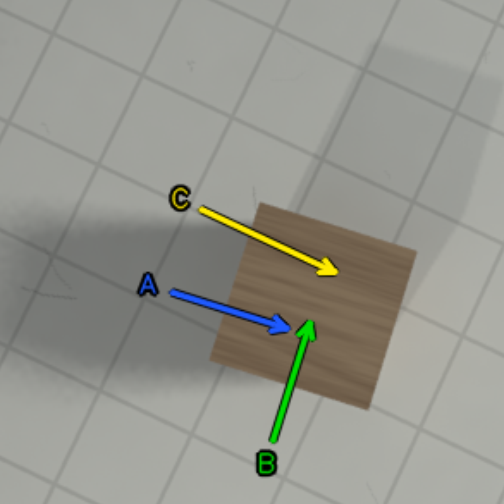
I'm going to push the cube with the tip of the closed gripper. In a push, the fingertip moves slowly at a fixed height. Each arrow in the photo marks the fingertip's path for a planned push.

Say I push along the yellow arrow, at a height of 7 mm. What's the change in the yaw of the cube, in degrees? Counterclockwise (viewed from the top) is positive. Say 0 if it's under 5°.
-23
